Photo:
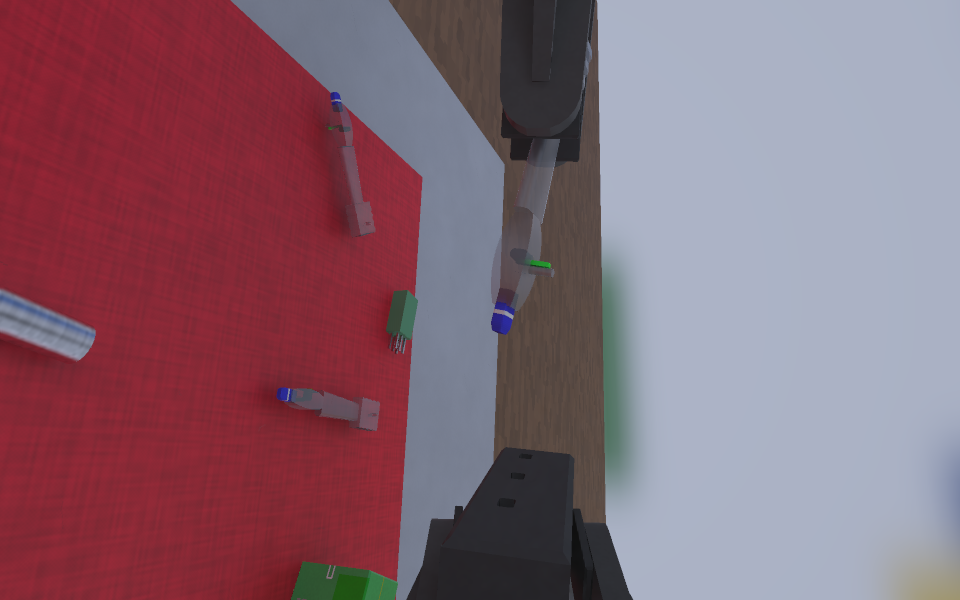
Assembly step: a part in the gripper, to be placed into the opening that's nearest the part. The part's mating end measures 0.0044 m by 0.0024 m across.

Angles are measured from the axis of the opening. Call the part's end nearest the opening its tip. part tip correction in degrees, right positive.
10
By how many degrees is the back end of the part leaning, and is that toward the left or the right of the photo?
10°, toward the right.
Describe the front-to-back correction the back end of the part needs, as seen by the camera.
Leaning toward the camera
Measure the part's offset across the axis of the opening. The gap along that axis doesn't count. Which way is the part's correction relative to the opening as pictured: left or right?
Right
